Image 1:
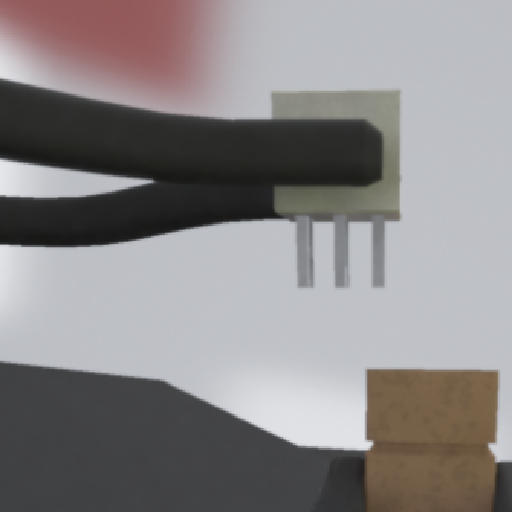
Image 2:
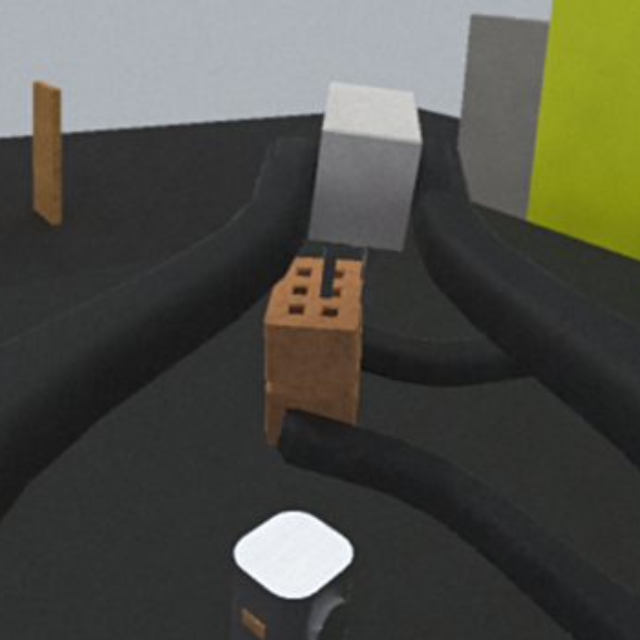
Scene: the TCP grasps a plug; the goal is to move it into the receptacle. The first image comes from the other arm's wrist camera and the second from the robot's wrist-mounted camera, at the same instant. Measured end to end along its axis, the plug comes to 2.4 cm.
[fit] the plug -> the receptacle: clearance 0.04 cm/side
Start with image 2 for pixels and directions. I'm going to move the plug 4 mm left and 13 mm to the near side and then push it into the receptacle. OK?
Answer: No. That move goes the wrong way. Swing the plug's rear end 6 degrees left, pivoting on its tip. Twist it 2 degrees clockwise, as seen from its rear end. Shift the plug 4 mm left and 13 mm to the far side. Then slide it straight in.
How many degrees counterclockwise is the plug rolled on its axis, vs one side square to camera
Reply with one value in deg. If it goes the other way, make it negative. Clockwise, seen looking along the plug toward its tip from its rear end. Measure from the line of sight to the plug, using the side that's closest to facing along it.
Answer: 3
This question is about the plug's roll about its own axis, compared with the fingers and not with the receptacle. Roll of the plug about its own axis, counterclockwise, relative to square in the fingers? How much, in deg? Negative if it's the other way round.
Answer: 0
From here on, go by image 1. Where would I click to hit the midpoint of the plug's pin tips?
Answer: x=342, y=287
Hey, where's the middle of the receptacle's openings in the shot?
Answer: x=432, y=369
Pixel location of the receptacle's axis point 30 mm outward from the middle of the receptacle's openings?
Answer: x=437, y=158
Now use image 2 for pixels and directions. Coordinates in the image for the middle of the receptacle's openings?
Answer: x=317, y=290
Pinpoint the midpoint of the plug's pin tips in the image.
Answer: x=346, y=275
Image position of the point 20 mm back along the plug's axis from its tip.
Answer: x=368, y=138
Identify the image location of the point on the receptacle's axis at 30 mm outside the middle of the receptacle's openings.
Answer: x=318, y=107
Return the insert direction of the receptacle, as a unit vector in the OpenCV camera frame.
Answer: [-0.01, 0.93, 0.37]
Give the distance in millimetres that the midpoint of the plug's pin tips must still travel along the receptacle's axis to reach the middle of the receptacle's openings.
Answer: 11 mm
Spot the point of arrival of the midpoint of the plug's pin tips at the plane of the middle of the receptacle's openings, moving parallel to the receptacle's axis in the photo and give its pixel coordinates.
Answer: x=344, y=345
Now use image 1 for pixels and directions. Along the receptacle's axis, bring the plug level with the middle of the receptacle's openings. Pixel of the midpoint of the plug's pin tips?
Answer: x=341, y=368
